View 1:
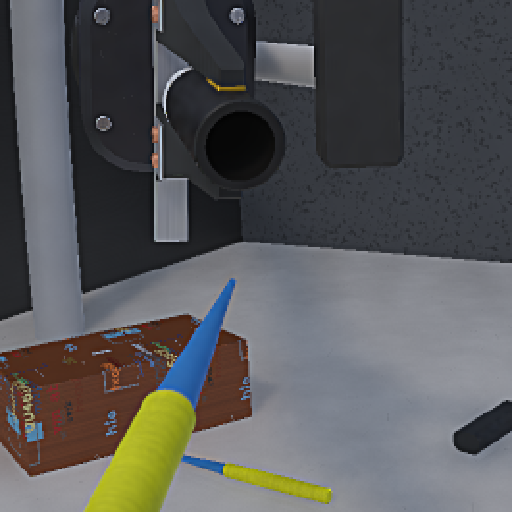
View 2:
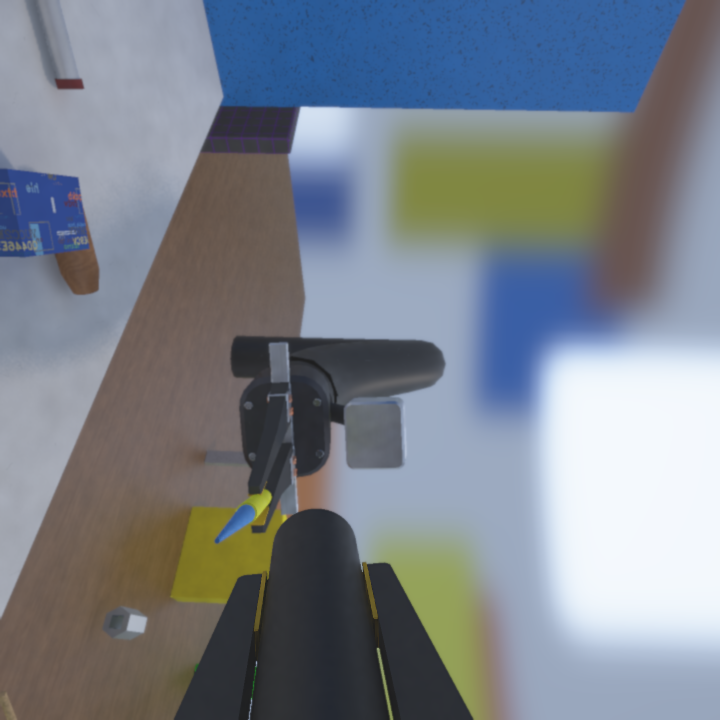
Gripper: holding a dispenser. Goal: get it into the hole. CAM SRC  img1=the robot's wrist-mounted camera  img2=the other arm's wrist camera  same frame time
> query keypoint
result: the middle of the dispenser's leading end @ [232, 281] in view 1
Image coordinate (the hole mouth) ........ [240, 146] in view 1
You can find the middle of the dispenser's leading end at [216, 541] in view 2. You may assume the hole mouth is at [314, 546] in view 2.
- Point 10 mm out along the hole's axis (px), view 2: [314, 523]
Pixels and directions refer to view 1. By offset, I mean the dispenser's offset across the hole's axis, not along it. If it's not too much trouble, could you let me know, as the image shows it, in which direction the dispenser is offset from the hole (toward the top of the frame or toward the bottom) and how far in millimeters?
Toward the bottom of the frame, 23.1 mm
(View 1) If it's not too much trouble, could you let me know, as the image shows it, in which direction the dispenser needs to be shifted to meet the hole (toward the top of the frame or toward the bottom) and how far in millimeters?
Toward the top of the frame, 23.1 mm
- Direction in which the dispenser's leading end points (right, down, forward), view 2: [0.09, -0.17, -0.98]
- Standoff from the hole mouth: 11.5 mm
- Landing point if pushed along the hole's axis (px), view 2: [206, 569]
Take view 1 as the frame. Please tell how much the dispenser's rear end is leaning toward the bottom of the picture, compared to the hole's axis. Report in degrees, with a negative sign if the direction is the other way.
+1
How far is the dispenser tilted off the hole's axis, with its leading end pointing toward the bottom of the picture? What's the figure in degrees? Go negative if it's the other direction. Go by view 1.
-1
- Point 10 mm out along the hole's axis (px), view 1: [250, 157]
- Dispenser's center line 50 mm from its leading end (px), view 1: [170, 411]
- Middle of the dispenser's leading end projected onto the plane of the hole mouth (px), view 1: [222, 261]
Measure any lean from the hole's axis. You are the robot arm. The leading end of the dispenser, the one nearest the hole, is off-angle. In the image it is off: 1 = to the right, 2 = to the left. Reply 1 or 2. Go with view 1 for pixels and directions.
1
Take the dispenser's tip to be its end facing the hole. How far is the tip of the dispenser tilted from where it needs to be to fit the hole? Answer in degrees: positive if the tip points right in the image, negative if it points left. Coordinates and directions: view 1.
+20°
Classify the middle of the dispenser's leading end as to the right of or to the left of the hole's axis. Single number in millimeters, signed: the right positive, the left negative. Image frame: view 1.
-3.3
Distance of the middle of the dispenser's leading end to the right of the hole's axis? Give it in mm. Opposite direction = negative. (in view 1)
-3.3
